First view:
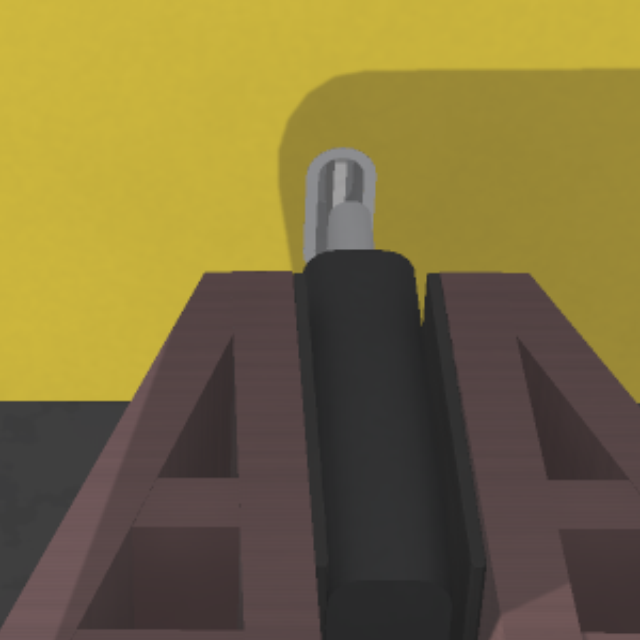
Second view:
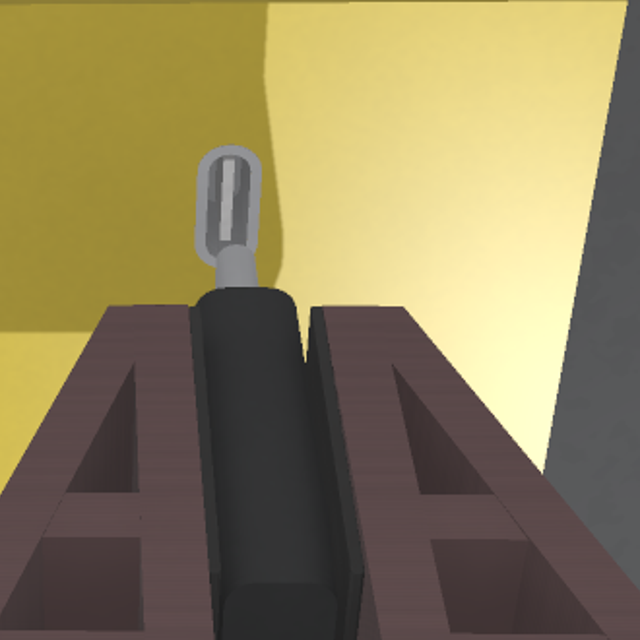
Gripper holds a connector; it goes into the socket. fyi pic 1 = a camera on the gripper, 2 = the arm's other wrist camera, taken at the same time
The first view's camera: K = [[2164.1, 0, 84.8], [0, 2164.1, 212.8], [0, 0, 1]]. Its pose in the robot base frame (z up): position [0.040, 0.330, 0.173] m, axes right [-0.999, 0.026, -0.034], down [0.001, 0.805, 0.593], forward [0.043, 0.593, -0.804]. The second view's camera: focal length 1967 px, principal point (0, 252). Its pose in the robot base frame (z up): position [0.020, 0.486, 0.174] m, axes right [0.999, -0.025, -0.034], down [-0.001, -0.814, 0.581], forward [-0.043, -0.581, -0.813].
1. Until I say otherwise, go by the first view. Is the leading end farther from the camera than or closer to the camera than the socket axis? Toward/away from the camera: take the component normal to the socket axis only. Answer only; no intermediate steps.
Closer
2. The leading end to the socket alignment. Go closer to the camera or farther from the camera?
Farther
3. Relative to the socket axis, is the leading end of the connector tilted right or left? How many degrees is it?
0°
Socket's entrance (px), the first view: (339, 213)
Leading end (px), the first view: (347, 255)
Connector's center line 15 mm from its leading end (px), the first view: (362, 424)
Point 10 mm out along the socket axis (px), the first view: (349, 314)
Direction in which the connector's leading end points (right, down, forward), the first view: [0.04, -0.59, 0.80]
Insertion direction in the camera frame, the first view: [0.03, -0.59, 0.80]
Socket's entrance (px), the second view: (227, 207)
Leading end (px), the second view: (233, 294)
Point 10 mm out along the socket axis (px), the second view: (237, 296)
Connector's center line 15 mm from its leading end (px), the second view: (251, 445)
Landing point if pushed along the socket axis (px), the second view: (227, 233)
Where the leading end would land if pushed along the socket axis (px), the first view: (340, 186)
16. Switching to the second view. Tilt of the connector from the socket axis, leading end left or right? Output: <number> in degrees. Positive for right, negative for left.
0
